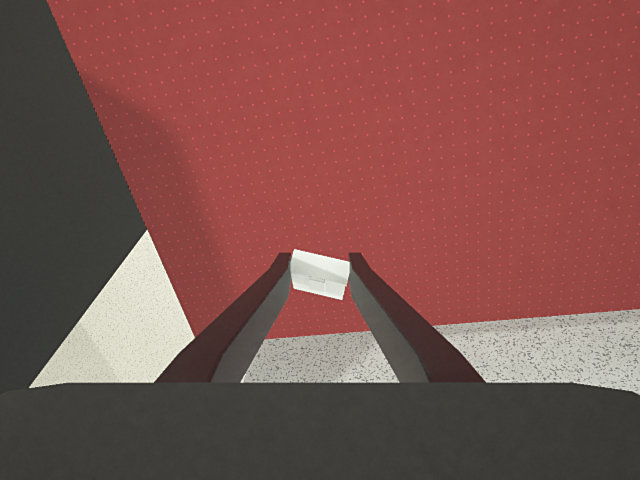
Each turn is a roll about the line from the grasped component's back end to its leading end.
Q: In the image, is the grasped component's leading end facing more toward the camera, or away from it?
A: Away
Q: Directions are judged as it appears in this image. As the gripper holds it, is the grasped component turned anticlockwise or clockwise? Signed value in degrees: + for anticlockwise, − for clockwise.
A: -14
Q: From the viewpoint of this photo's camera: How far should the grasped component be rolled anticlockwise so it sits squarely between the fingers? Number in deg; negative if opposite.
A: 14
